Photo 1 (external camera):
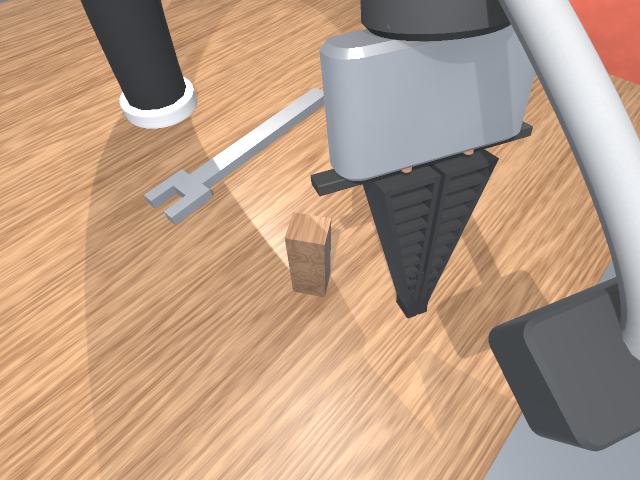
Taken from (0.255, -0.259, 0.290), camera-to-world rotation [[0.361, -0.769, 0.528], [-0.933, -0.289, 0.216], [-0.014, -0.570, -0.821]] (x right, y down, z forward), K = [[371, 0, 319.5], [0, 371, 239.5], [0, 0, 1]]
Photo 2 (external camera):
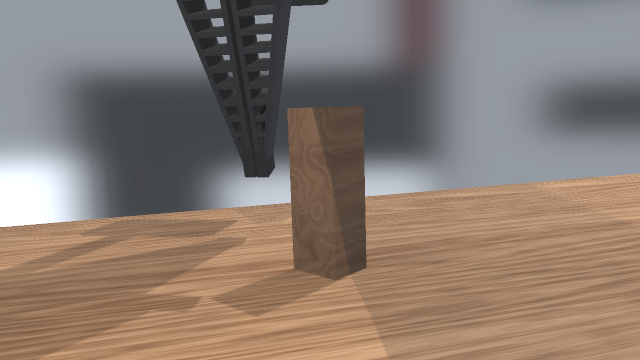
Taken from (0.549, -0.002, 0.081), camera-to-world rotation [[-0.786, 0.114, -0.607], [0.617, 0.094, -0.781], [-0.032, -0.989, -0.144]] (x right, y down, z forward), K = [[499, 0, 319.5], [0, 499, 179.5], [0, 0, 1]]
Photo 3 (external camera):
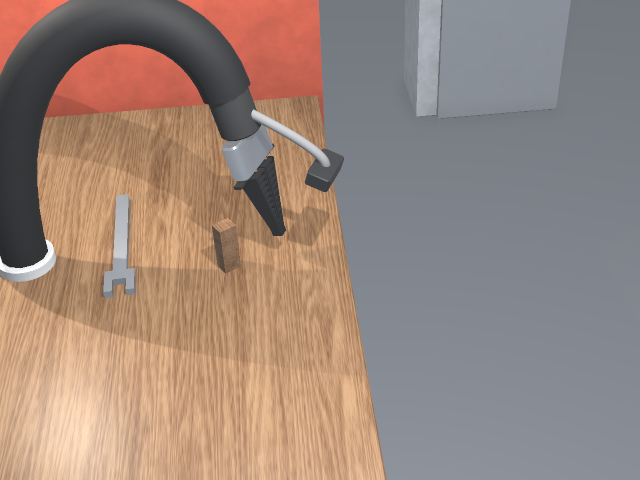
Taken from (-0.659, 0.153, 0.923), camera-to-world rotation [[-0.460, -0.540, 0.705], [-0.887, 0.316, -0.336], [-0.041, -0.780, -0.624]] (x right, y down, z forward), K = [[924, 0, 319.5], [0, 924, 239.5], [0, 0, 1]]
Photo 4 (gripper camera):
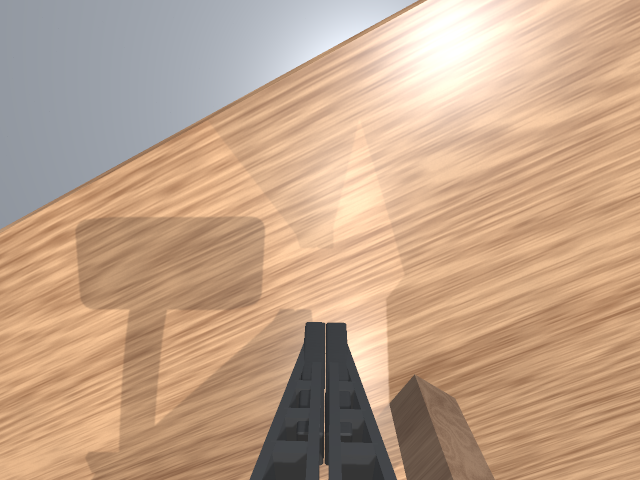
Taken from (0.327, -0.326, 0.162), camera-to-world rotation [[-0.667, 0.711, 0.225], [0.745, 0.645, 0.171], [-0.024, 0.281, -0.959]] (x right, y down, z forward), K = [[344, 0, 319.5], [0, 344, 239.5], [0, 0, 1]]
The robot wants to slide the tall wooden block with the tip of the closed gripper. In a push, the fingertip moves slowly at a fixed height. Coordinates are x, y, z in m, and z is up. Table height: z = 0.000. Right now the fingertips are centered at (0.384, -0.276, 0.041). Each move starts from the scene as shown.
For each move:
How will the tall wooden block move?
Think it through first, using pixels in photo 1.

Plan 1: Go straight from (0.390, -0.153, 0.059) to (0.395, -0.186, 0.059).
Center of mass: (310, 258)
Path: (258, 236) to (301, 244)
The push is 0.059 m up, and the edge of the base is 0.014 m past the center of mass.
Tipping takes table friction over about 0.2, and most tables have more.
Answer: It starts to tip over.

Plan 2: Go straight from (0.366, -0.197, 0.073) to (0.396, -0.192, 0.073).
Center of mass: (310, 258)
Path: (298, 271) to (308, 235)
The push is 0.073 m up, and the edge of the base is 0.012 m past the center of mass.
Tipping takes table friction over about 0.2, and most tables have more.
Answer: It starts to tip over.

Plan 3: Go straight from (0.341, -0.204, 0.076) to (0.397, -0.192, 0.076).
Center of mass: (310, 258)
Path: (292, 304) to (308, 231)
The push is 0.076 m up, and the edge of the base is 0.012 m past the center of mass.
Tipping takes table friction over about 0.2, and most tables have more.
Answer: It starts to tip over.

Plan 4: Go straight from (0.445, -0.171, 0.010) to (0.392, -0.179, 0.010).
Center of mass: (310, 258)
Path: (309, 227) to (295, 276)
Looking along the push, its line passes 0.014 m right of the center of mass.
Pushing on the right turns it counterclockwise.
Answer: It slides, and turns counterclockwise by about 55° (seen from above).
